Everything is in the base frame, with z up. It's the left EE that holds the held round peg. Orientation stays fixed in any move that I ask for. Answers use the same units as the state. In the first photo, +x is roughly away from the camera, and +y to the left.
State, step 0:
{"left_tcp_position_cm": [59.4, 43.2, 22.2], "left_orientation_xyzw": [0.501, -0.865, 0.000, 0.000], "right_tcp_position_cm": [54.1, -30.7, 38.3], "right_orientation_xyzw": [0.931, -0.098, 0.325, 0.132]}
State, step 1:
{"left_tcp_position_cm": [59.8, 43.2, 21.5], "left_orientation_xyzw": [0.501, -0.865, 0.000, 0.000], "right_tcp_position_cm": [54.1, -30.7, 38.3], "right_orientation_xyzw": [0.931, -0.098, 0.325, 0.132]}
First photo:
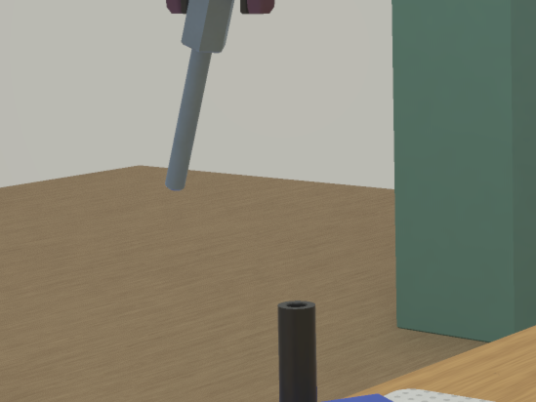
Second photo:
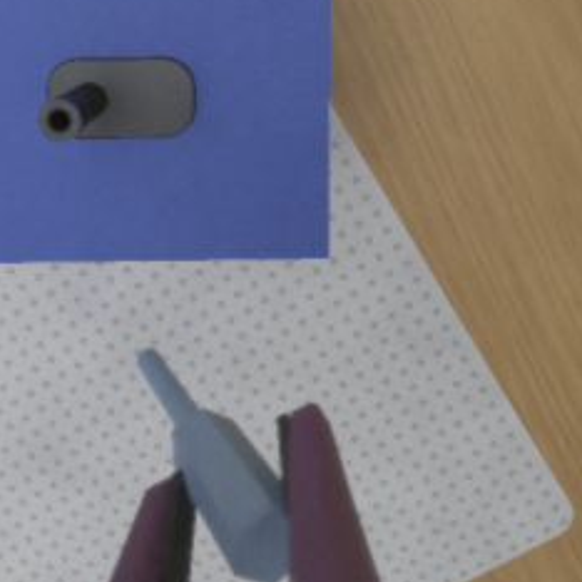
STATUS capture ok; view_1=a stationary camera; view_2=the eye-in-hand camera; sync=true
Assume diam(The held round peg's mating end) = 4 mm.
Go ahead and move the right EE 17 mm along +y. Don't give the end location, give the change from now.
[0.0, 1.7, 0.0]
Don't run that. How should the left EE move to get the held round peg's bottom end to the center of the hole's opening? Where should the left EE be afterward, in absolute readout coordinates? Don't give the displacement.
[63.3, 41.2, 18.4]
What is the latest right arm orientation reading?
[0.931, -0.098, 0.325, 0.132]
